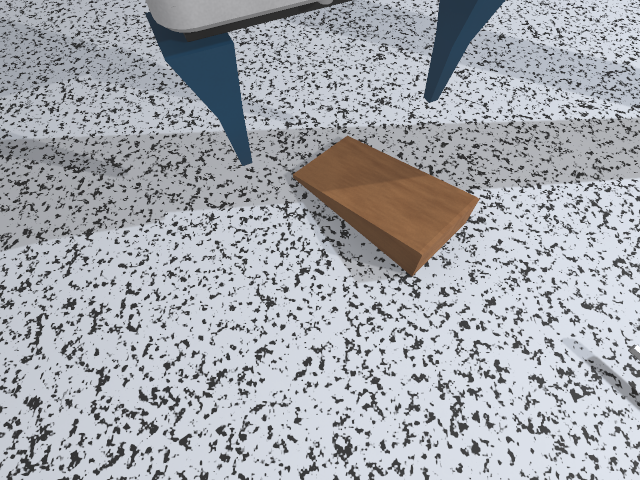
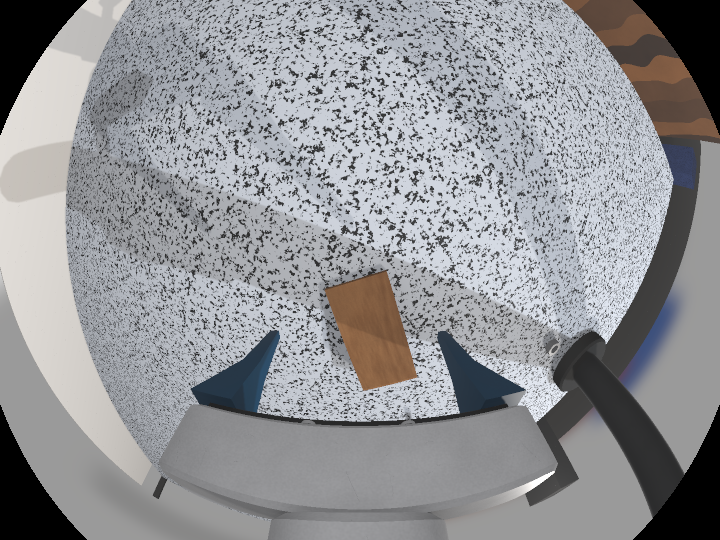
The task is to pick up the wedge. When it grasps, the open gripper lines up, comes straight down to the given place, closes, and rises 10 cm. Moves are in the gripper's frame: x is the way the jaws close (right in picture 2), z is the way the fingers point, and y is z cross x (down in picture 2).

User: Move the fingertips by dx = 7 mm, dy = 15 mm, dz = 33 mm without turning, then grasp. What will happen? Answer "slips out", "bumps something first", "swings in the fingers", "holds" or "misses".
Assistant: holds

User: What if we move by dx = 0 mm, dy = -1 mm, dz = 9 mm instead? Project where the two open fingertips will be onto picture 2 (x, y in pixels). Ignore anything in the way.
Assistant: (283, 324) and (434, 324)

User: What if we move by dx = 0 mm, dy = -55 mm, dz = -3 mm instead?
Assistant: (263, 247) and (453, 248)
